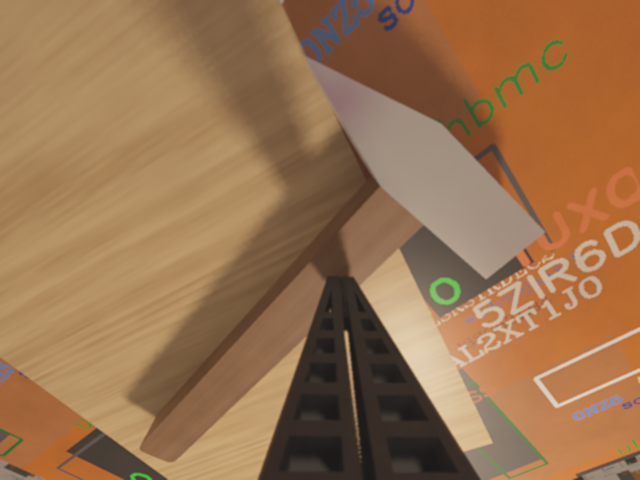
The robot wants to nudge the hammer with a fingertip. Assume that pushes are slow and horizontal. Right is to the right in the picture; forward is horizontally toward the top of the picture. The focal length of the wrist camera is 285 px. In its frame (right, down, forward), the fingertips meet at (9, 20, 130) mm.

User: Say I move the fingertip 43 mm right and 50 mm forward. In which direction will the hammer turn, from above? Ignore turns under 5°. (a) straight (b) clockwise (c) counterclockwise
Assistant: a
